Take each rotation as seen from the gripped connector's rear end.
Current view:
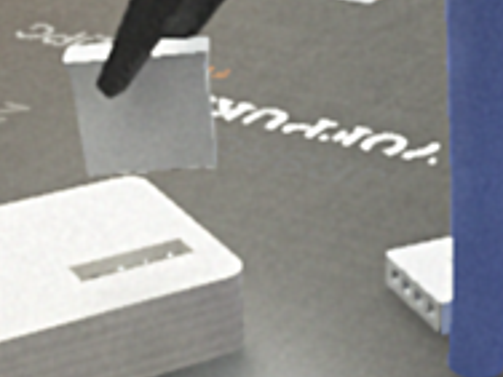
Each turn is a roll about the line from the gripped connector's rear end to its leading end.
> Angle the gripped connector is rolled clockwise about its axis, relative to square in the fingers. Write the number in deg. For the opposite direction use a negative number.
-30.0

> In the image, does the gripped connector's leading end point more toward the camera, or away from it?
Away
